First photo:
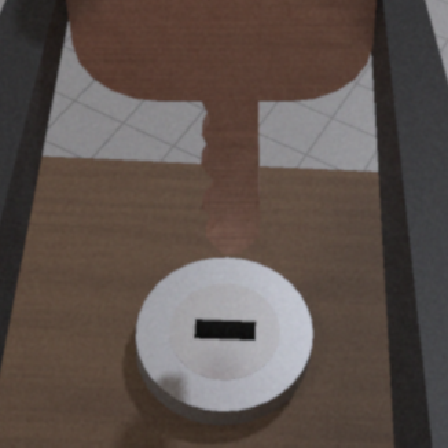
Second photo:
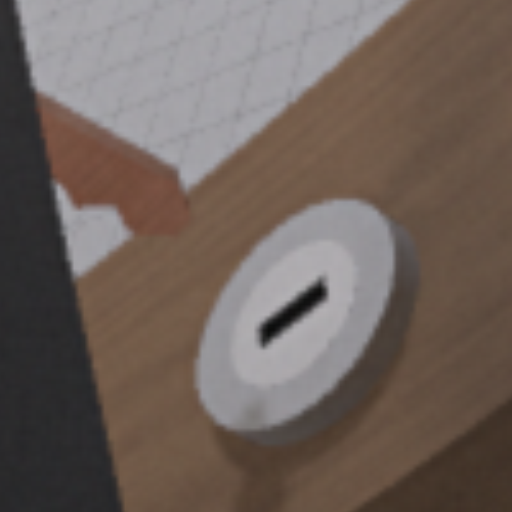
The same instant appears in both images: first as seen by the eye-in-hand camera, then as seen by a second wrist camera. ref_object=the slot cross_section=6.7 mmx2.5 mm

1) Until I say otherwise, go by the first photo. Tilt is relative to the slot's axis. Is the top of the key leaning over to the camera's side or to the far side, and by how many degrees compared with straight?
To the camera's side, 1.5 degrees.
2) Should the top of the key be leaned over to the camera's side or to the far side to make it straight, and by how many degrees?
To the far side, 1.5 degrees.
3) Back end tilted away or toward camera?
toward
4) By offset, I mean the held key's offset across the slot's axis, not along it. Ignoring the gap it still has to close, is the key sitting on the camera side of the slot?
No
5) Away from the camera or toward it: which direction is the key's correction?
Toward the camera.
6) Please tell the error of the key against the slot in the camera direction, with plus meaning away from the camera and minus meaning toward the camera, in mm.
+2.9 mm
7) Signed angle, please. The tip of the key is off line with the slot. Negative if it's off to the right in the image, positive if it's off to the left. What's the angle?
-4.2°
